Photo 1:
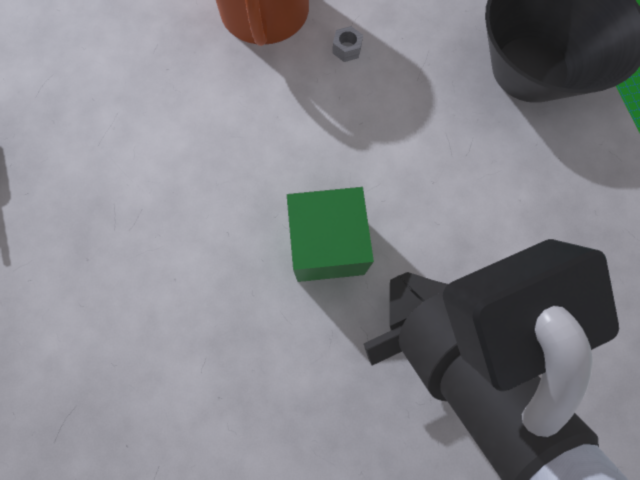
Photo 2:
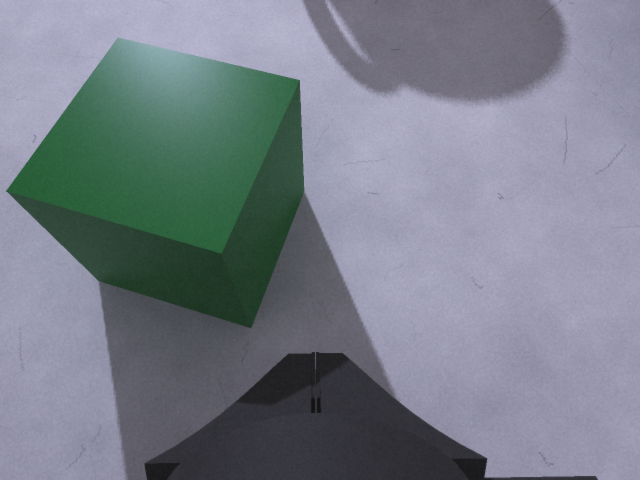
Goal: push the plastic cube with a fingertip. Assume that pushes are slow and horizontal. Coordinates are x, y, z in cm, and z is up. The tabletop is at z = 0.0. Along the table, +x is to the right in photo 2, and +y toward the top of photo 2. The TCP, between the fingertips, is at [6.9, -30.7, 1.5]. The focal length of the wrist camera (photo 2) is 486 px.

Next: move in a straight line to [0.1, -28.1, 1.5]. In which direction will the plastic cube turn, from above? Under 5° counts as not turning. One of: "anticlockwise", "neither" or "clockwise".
neither
